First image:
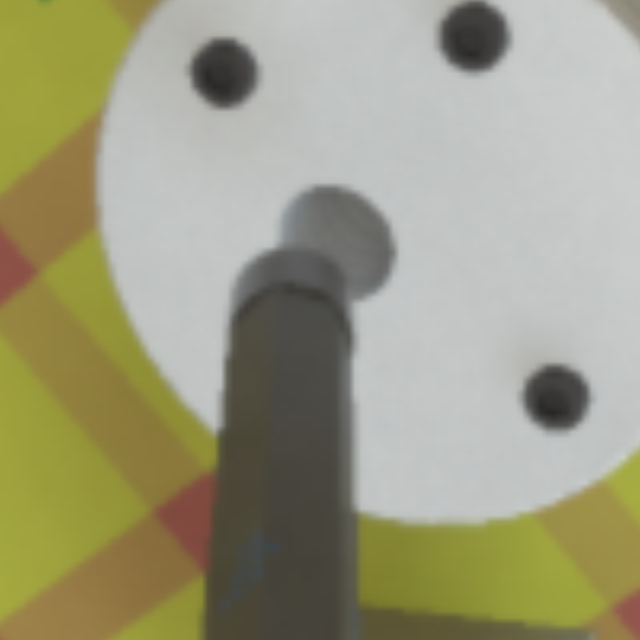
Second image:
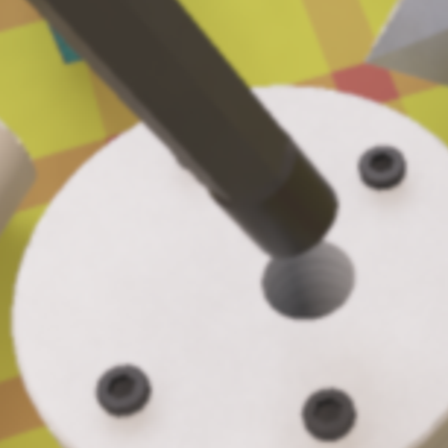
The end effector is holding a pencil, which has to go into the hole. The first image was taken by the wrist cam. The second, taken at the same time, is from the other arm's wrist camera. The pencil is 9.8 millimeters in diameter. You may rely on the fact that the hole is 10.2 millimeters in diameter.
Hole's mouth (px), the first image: (335, 244)
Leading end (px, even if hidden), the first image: (291, 302)
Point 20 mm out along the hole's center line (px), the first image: (248, 342)
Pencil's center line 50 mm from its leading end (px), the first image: (284, 551)
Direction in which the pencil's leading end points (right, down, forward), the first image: [0.00, -0.40, 0.92]
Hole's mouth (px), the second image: (308, 279)
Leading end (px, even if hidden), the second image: (300, 222)
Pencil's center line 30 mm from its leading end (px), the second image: (136, 36)
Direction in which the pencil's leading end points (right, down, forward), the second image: [0.35, 0.53, 0.77]
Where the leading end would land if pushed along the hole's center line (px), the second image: (312, 273)
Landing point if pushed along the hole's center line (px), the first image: (334, 253)
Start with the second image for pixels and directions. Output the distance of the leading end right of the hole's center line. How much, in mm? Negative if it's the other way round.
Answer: 0.6
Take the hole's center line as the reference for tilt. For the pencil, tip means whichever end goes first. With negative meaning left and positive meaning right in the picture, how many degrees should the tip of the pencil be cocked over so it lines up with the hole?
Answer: -19°
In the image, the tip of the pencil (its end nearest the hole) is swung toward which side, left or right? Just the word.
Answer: right
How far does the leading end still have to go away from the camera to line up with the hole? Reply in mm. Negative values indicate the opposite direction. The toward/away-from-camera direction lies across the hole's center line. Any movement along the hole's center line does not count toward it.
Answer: -0.6
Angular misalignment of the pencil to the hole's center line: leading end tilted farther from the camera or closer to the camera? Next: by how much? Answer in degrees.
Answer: Closer, 8°
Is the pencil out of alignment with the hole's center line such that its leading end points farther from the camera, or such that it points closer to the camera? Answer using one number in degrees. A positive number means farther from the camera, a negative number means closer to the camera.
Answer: -8
